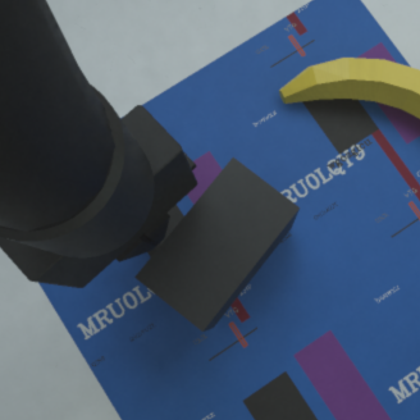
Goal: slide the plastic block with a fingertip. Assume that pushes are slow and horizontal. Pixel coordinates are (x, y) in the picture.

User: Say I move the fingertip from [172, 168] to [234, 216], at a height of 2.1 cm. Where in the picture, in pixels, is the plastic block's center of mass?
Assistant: [222, 249]

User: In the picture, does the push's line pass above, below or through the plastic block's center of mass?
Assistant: Above it

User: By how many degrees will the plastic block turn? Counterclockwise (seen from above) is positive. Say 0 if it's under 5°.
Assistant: -23
